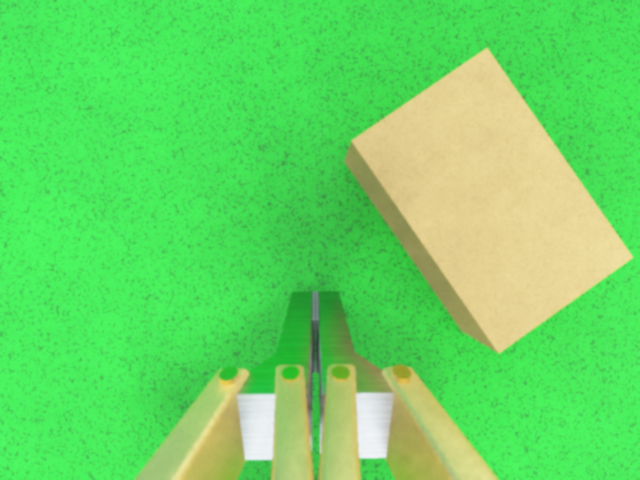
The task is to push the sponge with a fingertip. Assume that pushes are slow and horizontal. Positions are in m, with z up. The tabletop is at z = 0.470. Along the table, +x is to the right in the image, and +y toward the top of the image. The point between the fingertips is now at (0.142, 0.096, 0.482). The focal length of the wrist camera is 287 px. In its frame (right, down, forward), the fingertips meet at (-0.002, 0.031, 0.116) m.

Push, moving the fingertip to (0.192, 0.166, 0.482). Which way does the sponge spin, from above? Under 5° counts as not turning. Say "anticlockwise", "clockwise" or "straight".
clockwise

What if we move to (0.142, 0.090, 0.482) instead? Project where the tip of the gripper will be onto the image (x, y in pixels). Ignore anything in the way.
(315, 331)
